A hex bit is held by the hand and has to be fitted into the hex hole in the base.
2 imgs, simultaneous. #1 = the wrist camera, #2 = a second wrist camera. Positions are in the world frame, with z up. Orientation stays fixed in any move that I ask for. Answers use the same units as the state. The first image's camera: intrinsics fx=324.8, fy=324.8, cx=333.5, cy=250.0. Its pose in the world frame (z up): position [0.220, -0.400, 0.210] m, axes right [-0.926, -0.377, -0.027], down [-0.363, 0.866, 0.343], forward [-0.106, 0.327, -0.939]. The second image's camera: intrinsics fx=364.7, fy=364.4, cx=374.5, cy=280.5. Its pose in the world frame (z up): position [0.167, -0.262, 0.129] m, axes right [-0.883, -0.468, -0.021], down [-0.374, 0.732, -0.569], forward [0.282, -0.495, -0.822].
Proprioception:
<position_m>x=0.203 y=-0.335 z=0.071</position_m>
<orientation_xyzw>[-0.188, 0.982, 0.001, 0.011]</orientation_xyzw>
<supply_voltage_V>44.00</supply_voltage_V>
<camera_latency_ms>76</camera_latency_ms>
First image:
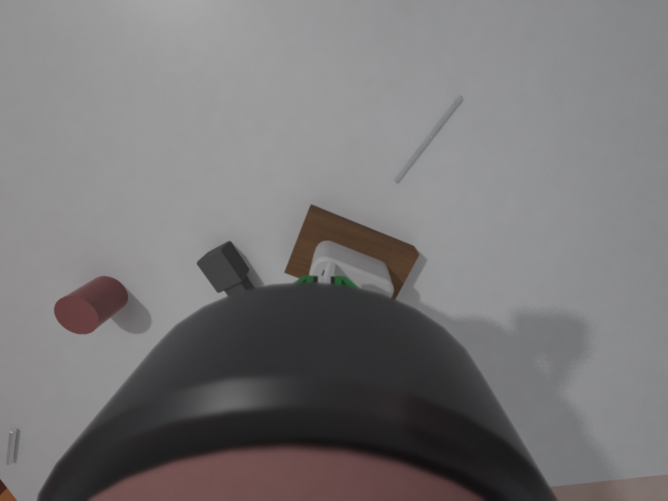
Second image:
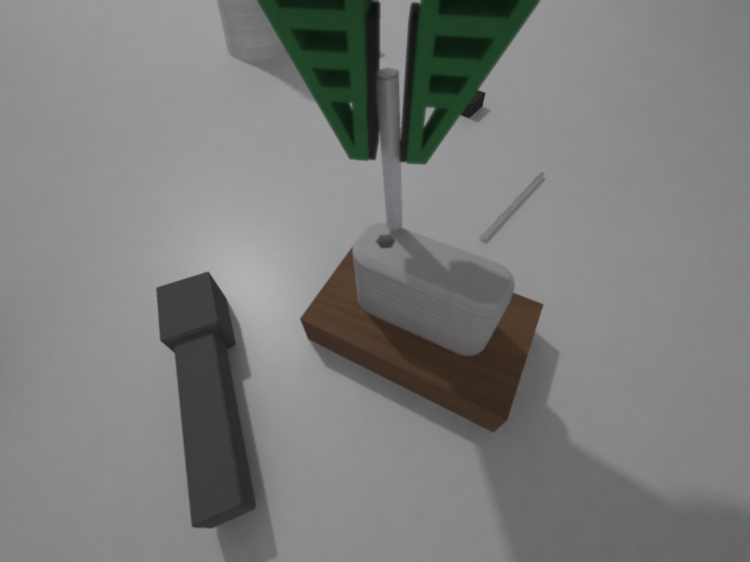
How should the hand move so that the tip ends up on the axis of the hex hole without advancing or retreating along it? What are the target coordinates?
x=0.203 y=-0.329 z=0.071
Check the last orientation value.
[-0.188, 0.982, 0.001, 0.011]
